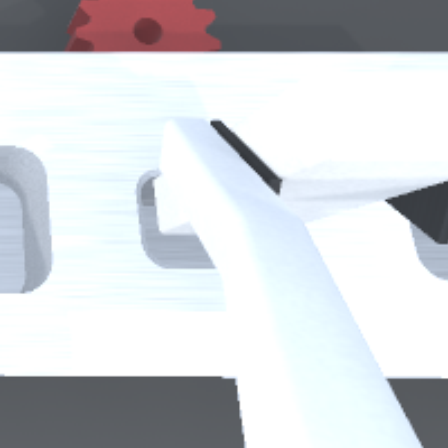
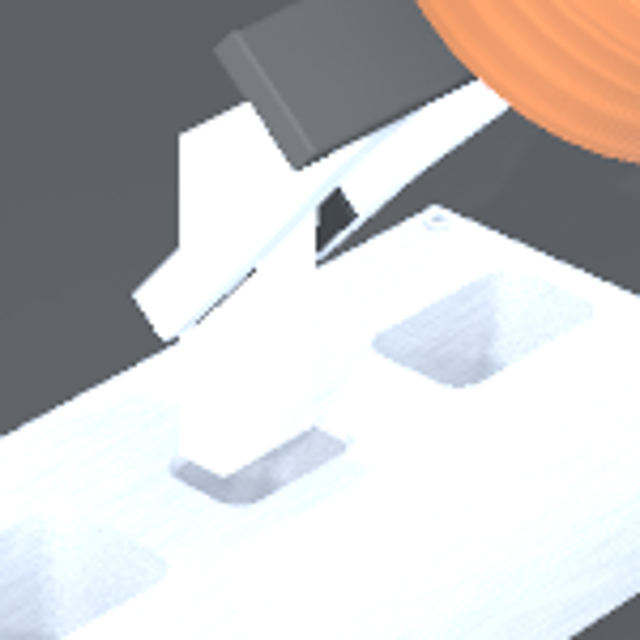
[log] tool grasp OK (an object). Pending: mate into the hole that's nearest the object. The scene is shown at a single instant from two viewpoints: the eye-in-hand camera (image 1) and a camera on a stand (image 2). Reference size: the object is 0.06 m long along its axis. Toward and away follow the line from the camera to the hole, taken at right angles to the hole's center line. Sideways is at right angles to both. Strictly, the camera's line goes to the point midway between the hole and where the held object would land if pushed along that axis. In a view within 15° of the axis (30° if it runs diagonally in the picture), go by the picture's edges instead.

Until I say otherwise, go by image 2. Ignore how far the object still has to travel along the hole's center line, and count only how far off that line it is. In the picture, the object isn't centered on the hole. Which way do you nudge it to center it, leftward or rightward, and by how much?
Rightward, 3 mm

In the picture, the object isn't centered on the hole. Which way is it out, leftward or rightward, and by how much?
Leftward, 3 mm
